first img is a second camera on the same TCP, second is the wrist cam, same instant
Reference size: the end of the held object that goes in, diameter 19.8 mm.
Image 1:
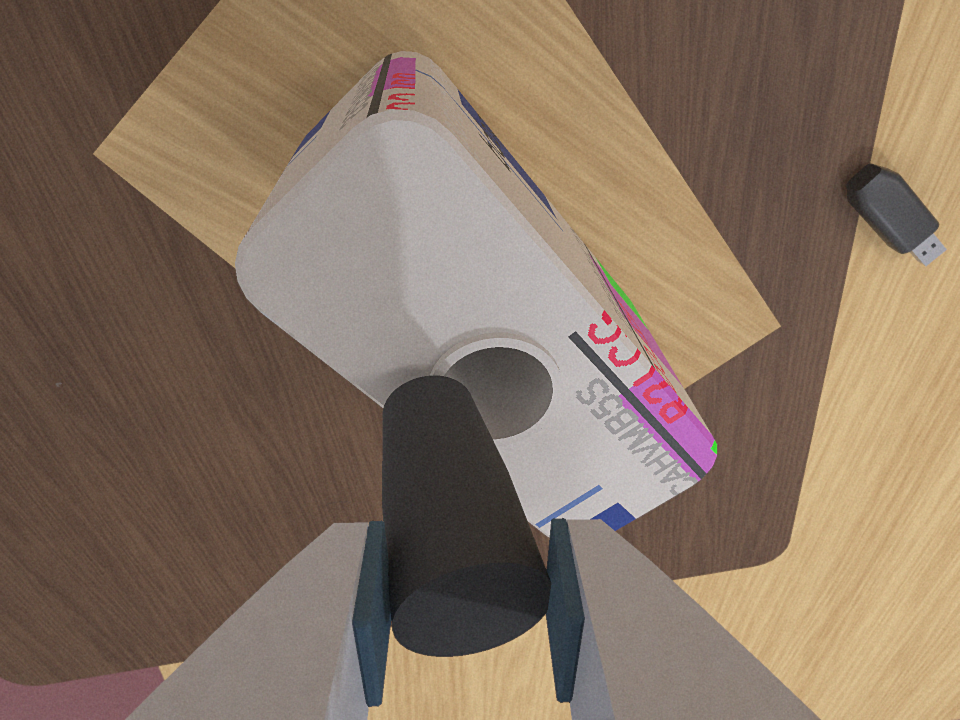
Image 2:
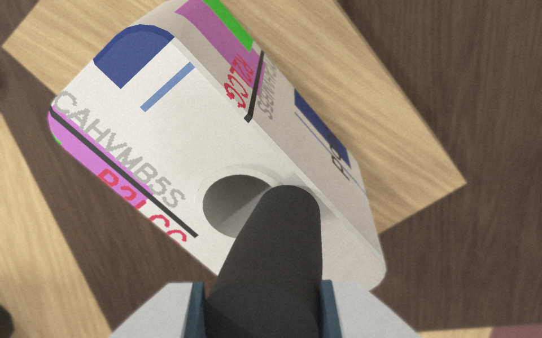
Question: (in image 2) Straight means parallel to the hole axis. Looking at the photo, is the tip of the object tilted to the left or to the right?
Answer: To the right.
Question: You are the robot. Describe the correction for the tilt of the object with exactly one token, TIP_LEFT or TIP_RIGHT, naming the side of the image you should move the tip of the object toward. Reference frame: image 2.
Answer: TIP_LEFT
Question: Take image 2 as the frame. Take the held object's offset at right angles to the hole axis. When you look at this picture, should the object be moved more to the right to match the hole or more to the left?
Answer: left
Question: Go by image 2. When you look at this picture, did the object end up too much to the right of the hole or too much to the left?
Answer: right
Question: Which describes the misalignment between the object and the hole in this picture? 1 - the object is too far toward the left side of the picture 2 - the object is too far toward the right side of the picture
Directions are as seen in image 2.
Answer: 2
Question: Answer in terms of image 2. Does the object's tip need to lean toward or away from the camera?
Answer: It needs to lean toward the camera.
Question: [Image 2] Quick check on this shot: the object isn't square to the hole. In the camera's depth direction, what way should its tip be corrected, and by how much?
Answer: Toward the camera, 3°
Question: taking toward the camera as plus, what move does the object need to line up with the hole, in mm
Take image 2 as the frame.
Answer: -1.7 mm
